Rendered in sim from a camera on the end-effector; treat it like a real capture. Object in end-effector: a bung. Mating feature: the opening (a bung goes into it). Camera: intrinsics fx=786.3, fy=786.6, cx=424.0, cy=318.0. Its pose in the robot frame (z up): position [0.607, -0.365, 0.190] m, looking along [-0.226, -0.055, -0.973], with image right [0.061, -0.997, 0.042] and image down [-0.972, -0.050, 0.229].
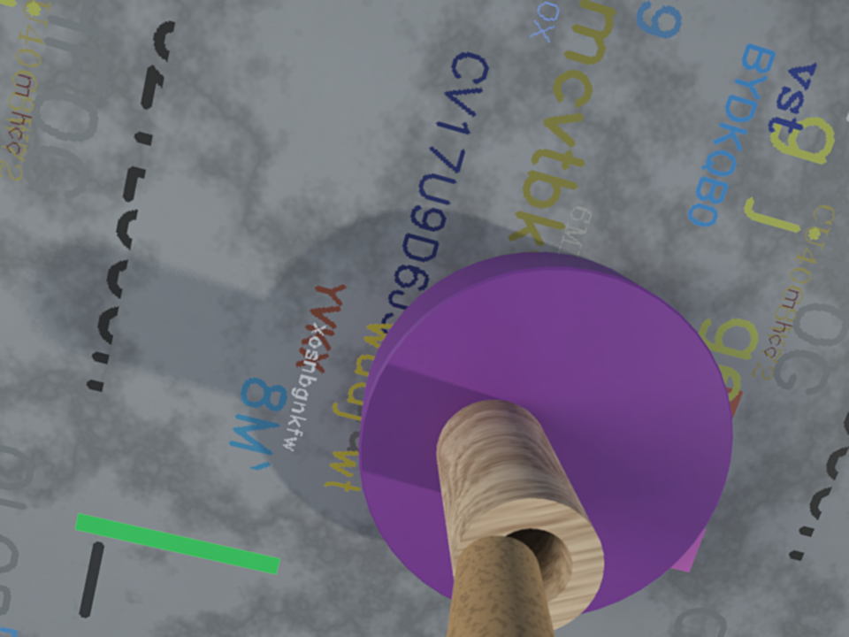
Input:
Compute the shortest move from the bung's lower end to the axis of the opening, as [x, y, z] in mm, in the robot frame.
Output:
[-9.6, -8.5, 0.0]
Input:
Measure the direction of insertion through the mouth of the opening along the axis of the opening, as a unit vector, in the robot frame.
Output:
[0.00, 0.00, -1.00]
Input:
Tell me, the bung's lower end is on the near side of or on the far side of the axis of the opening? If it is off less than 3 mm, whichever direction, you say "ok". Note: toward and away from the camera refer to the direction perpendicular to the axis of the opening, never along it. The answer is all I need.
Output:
Near side
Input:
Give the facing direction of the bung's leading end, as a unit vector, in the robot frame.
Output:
[0.05, -0.10, -0.99]
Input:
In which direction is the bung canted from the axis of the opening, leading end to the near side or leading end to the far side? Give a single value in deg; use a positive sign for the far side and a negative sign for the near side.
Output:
-1
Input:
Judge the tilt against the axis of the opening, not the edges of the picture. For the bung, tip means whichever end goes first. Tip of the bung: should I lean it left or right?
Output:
Left.
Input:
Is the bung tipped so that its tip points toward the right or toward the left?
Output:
Its tip points toward the right.
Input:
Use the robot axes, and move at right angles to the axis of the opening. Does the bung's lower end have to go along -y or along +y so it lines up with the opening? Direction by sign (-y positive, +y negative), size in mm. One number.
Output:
8.5
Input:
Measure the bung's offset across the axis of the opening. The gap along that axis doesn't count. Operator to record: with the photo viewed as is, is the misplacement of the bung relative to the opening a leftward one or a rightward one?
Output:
Leftward
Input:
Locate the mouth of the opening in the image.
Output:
[528, 568]
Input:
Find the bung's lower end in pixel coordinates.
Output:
[497, 572]
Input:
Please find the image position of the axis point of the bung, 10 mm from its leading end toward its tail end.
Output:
[499, 617]
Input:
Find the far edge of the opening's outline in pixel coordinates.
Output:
[539, 605]
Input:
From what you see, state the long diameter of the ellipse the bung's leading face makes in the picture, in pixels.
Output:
84 px
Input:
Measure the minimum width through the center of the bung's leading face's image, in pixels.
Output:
73 px
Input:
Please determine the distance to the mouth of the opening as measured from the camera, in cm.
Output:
13.9 cm
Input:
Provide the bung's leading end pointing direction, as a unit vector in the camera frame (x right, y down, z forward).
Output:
[0.06, -0.27, 0.96]
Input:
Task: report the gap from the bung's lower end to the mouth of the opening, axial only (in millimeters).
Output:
17.7 mm
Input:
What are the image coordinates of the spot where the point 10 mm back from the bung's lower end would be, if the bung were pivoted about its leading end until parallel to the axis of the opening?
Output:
[507, 614]
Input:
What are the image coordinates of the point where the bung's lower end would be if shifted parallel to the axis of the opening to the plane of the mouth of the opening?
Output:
[483, 514]
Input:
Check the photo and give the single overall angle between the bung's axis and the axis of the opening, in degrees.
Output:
7 degrees
